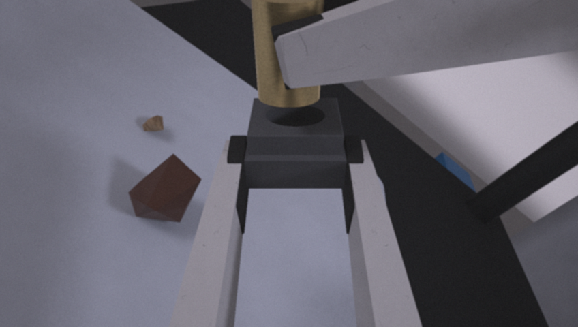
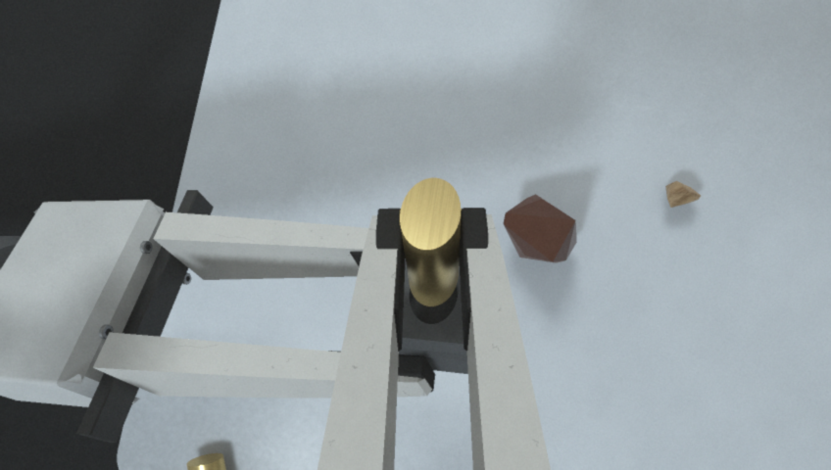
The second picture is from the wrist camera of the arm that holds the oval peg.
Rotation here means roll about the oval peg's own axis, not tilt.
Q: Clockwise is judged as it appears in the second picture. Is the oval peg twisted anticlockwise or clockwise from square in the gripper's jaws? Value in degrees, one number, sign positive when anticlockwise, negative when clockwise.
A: -8
